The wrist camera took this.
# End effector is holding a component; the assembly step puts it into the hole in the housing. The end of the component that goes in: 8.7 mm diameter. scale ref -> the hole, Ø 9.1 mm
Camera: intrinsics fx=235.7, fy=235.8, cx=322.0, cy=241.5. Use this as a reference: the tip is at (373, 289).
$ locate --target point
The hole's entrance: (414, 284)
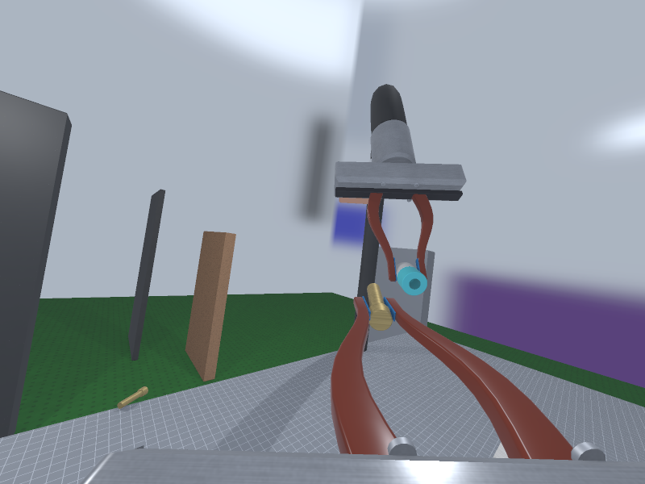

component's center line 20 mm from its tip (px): (376, 302)
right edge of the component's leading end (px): (379, 289)
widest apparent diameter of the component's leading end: 13 px
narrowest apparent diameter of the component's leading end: 12 px
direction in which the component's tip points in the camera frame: [0.11, -0.22, 0.97]
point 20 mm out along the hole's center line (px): (424, 294)
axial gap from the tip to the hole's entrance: 27 mm
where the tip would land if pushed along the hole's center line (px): (367, 276)
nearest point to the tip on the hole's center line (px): (428, 298)

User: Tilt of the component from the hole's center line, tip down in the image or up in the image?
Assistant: up

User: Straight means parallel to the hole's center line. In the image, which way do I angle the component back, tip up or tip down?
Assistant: Tip down

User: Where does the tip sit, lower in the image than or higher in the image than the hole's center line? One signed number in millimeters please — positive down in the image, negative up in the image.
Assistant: -6

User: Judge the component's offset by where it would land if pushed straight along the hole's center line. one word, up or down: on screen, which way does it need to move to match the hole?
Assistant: down

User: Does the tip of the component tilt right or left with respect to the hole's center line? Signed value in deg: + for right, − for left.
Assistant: 4
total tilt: 4°
